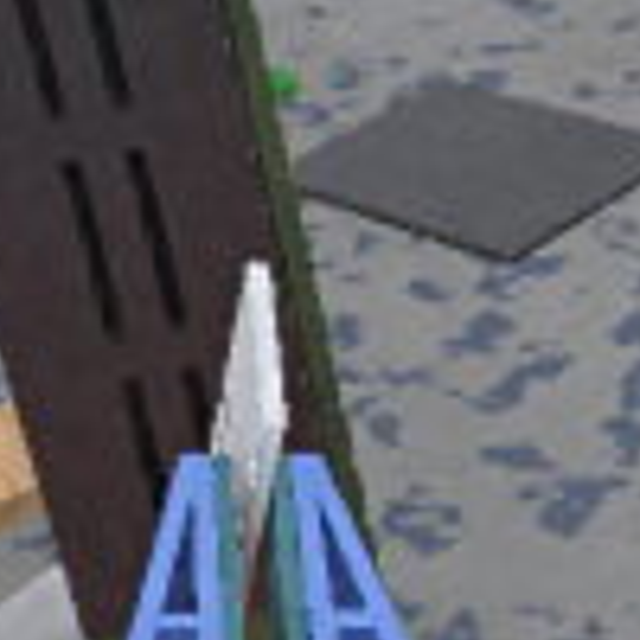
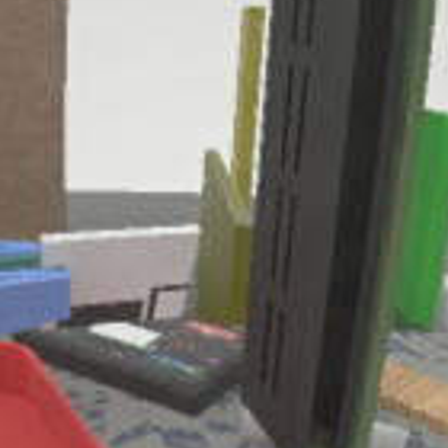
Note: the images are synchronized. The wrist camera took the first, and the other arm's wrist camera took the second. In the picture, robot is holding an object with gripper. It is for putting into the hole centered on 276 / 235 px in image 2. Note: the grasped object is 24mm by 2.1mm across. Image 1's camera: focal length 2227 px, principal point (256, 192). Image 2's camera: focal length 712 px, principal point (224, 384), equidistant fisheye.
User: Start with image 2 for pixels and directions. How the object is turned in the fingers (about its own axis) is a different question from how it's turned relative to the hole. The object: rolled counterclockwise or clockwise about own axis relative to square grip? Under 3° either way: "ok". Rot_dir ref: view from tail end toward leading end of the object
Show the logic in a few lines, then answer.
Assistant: Across its leading end, its midline runs from (180, 313) to (199, 228)
Square in the fingers, that would run from (183, 318) to (197, 223)
So it's rolled about 9° clockwise
Answer: clockwise
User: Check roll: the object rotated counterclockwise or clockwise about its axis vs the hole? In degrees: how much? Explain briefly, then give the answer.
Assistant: Across its leading end, its midline runs from (180, 313) to (199, 228)
Matched to the hole, that would run from (187, 325) to (192, 218)
So it's rolled about 22° clockwise
Answer: 22° clockwise
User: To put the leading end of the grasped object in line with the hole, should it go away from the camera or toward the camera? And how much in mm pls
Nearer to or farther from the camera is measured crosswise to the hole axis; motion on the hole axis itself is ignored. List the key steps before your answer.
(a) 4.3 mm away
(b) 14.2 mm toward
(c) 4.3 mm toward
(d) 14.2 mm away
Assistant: Image 2: leading end at (189, 273), hole at (276, 235)
Image 1: leading end at (237, 364), hole at (94, 254)
Let g be the gap along the axis, d the offset away from image 2's camera, and s the offset downward in image 2
s ≈ 7.6 mm
In image 2 it looks 18.6 mm out along the axis: 0.91 g + 0.42 d - 0.01 s = 18.6
In image 1 it looks 15.9 mm across the axis (right is positive): -0.8 d + 0.6 s = 15.9
Solving: g = 27.1 mm, d = -14.2 mm
Answer: d
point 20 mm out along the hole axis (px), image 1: (87, 339)
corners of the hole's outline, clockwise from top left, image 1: (58, 163), (80, 159), (129, 342), (108, 346)
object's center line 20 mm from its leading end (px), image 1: (245, 466)
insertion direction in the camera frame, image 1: [-0.03, -0.43, 0.90]
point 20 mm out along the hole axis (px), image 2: (198, 238)
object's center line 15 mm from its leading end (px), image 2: (120, 278)
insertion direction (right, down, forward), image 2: [0.93, -0.12, 0.34]
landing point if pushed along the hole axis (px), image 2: (304, 266)
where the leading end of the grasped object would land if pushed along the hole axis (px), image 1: (233, 246)
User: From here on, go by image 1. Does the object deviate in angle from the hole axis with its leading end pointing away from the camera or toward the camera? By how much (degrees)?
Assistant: 0°
